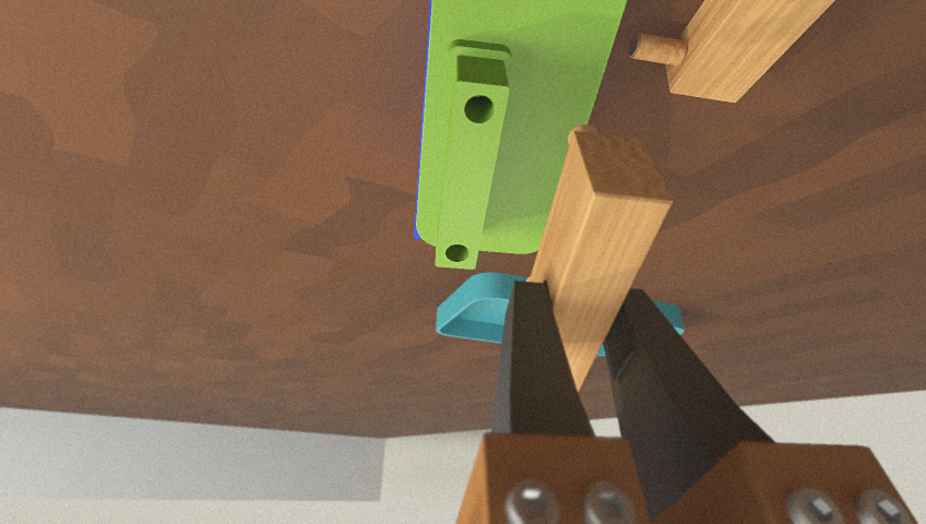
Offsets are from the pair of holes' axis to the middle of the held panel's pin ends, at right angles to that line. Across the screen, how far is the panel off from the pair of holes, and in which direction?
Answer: 21 mm to the right
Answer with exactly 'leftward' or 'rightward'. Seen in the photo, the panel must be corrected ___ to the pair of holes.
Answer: leftward
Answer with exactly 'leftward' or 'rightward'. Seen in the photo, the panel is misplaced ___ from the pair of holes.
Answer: rightward
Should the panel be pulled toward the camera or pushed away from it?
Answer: pulled
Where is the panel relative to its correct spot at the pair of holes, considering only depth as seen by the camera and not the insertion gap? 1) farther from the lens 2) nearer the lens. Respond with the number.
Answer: 1
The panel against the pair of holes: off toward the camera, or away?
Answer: away
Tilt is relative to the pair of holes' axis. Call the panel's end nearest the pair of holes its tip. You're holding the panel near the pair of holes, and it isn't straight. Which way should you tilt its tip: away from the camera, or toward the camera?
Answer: toward
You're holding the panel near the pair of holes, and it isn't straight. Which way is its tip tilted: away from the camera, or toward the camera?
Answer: away
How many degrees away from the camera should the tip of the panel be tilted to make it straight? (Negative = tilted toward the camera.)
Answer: -1.6°
